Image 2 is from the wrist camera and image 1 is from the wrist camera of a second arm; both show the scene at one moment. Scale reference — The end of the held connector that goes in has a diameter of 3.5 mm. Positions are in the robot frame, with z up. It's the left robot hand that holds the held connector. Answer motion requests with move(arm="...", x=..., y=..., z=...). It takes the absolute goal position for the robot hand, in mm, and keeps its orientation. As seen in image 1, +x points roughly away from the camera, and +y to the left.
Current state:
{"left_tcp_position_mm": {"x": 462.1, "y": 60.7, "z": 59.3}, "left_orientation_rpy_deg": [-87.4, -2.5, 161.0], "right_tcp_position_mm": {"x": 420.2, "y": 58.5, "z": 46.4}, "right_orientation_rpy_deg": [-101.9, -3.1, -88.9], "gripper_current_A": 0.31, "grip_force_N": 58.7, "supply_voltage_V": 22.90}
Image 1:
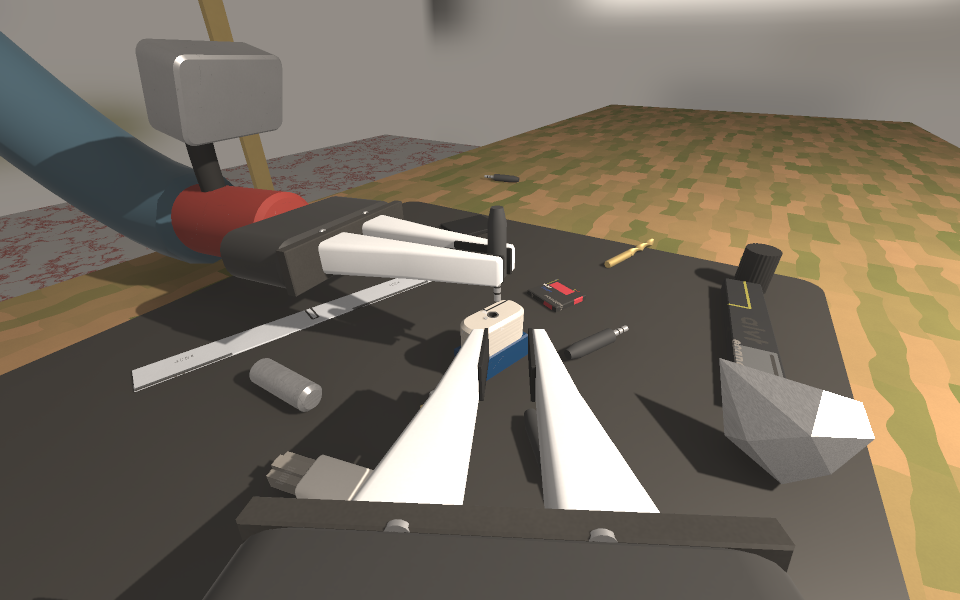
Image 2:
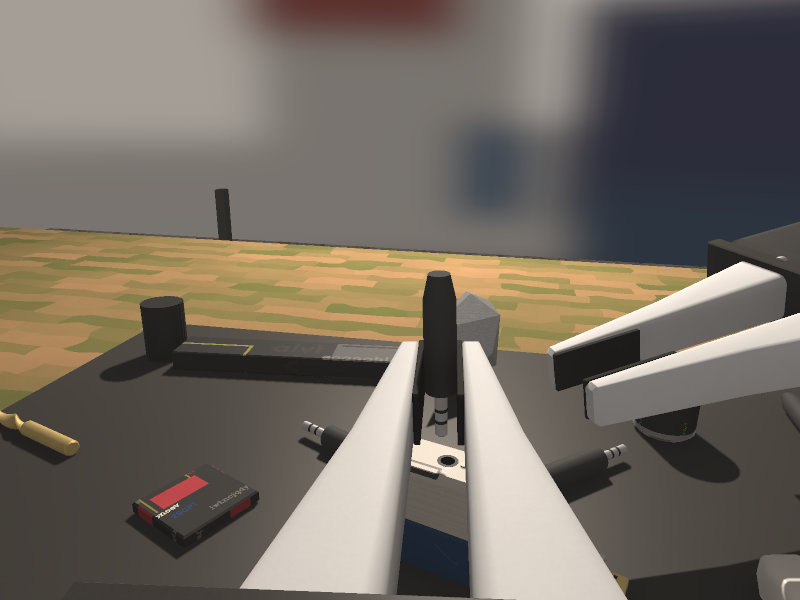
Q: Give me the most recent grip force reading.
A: 58.7 N

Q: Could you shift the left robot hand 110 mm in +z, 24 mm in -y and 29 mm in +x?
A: move(arm="left", x=491.1, y=36.7, z=169.3)
